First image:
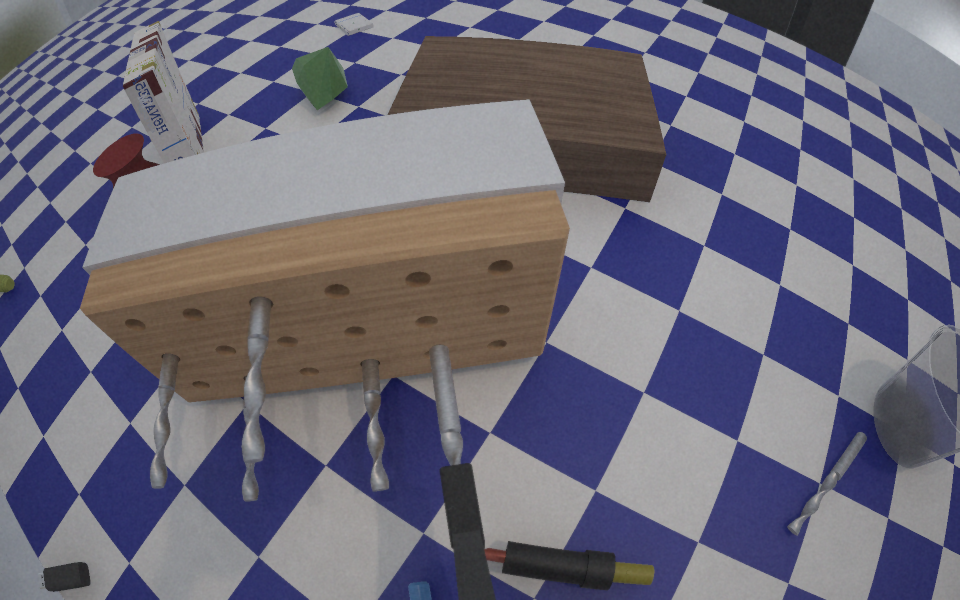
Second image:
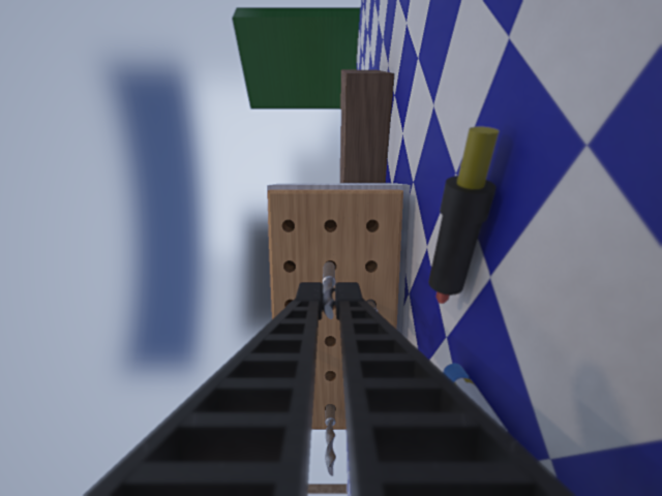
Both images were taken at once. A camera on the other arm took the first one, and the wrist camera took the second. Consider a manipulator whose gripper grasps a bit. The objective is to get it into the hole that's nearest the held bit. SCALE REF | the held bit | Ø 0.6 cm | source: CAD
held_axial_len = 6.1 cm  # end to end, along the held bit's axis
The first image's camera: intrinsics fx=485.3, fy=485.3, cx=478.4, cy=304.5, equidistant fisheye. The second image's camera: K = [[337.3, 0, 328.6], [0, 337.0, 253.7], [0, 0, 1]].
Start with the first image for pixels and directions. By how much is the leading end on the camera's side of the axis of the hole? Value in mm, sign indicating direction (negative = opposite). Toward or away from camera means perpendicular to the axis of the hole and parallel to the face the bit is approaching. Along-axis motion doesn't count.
0.9

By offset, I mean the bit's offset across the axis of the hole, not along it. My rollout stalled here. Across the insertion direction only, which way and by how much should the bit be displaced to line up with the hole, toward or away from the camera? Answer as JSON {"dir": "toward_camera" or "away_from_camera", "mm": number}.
{"dir": "away_from_camera", "mm": 0.9}

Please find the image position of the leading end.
[438, 348]

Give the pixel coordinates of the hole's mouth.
[426, 321]

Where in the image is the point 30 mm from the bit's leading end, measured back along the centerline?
[452, 442]

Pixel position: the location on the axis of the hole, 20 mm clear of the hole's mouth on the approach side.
[434, 379]

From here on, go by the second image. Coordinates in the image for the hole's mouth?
[330, 266]

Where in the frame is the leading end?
[329, 266]

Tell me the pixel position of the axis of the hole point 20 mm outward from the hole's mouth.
[330, 276]

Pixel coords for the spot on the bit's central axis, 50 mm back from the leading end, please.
[329, 300]

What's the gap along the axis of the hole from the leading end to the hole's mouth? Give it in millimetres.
10.3 mm

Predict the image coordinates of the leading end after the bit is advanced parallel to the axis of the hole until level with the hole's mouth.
[329, 262]

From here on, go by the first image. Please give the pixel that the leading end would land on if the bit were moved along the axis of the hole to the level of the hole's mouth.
[434, 319]

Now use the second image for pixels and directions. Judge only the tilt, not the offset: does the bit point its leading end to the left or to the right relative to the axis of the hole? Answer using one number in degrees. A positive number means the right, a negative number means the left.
0.0

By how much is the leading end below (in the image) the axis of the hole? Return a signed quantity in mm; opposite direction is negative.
-2.6

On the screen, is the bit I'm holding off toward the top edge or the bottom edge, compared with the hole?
top
